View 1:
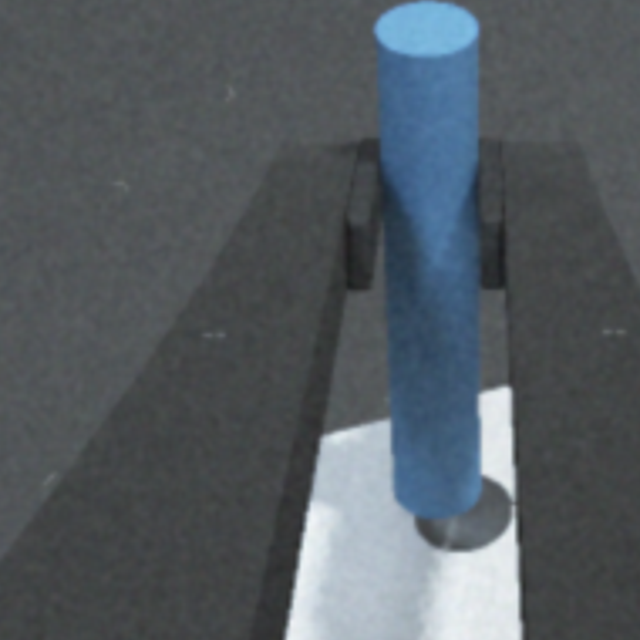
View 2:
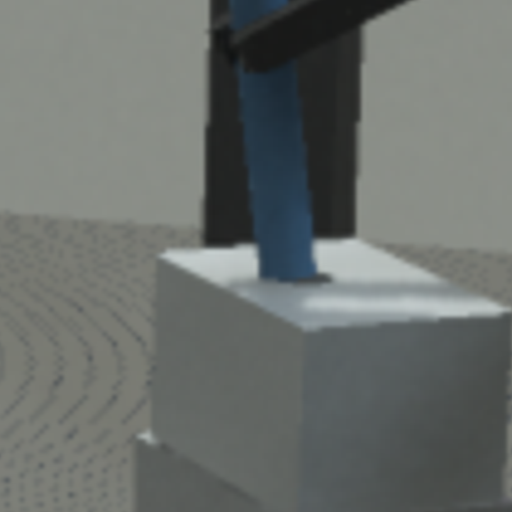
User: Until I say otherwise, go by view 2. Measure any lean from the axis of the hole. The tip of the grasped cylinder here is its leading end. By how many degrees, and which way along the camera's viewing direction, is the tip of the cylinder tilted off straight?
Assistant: 4° toward the camera
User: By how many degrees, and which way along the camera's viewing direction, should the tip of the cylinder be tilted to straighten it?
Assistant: 4° away from the camera
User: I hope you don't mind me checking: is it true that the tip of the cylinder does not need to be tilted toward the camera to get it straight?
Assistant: Yes
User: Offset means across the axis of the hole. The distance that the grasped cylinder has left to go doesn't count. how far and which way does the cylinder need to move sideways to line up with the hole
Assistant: 1.4 mm right
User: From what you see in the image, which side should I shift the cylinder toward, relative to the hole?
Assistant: The right
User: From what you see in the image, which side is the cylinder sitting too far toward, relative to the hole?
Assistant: The left
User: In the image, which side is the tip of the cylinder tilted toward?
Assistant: Right
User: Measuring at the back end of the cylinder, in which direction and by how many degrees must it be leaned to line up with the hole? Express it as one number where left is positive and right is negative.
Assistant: -8°
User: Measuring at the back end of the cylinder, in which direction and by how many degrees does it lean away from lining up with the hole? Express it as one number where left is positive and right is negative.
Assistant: +8°
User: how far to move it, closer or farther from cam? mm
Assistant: farther, 2.1 mm
